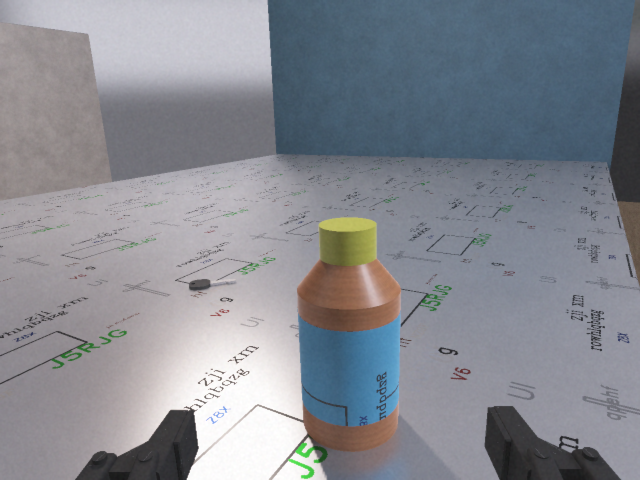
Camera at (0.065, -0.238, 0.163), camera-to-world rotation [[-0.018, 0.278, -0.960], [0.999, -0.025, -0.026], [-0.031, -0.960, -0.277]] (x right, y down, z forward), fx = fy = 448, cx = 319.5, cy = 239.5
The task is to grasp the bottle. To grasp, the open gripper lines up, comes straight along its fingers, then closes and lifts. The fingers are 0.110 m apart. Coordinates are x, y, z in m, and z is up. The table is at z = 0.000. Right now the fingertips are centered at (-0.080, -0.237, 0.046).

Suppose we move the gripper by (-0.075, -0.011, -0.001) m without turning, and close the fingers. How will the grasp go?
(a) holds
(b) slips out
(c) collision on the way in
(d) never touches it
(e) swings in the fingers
a

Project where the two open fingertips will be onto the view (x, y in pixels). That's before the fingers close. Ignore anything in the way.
(215, 337) and (417, 334)

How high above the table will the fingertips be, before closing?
0.045 m

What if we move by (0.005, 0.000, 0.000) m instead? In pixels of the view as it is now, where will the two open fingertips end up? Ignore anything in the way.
(193, 437) and (489, 434)

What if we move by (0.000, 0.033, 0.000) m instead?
(283, 428) and (575, 425)

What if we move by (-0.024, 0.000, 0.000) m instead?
(212, 392) and (466, 388)

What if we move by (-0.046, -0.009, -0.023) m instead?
(209, 404) and (431, 402)

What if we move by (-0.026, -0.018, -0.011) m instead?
(176, 411) and (423, 408)

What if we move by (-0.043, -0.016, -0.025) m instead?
(194, 413) and (419, 410)

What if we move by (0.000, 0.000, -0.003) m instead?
(197, 436) and (485, 433)
